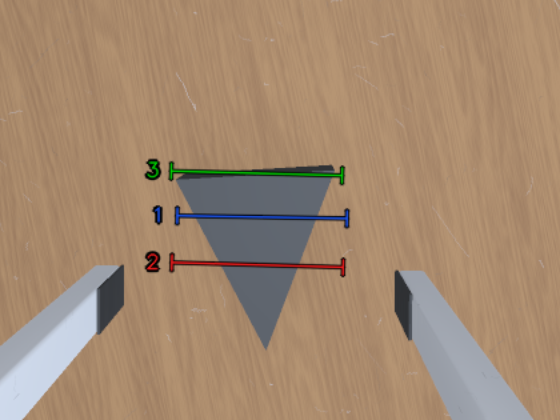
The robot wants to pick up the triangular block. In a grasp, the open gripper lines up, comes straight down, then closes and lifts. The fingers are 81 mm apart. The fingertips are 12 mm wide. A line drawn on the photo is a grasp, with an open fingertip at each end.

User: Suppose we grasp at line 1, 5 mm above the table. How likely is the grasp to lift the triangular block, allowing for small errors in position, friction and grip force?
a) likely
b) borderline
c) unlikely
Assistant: a
